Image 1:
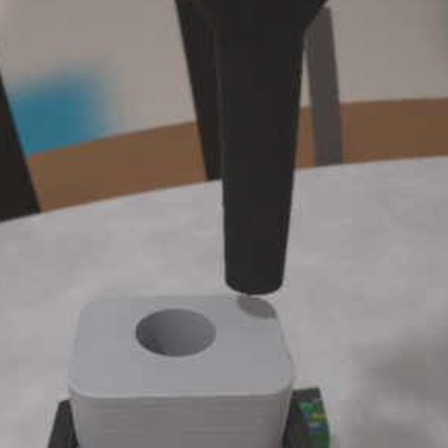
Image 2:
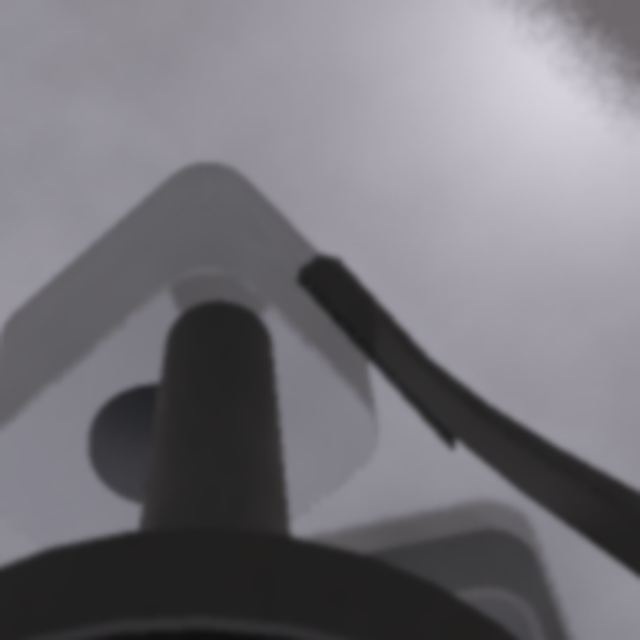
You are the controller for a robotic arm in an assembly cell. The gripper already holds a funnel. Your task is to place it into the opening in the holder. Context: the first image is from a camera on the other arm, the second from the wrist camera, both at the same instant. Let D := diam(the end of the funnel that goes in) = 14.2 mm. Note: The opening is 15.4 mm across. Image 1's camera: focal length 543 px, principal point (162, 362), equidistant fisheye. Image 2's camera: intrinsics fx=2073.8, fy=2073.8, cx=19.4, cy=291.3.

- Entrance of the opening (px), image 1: (175, 331)
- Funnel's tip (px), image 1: (253, 279)
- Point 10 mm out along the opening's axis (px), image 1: (175, 286)
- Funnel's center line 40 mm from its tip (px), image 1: (259, 71)
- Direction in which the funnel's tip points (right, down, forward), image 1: [0.05, 0.77, 0.64]
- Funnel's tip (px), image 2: (218, 349)
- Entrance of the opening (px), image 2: (156, 445)
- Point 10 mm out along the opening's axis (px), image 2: (154, 489)
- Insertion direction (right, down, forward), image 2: [0.08, -0.40, 0.91]
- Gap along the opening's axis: 7 mm
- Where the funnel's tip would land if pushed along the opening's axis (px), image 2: (218, 320)
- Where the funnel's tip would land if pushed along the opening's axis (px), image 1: (250, 311)
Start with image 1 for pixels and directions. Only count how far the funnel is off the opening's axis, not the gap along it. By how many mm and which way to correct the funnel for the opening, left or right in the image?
14 mm left
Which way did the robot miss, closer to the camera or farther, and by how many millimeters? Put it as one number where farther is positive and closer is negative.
+8 mm
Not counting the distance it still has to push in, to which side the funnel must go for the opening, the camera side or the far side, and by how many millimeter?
To the camera side, 8 mm.
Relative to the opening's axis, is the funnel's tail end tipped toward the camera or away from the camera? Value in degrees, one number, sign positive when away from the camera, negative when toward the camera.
-1
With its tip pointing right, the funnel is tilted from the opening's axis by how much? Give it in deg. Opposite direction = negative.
2
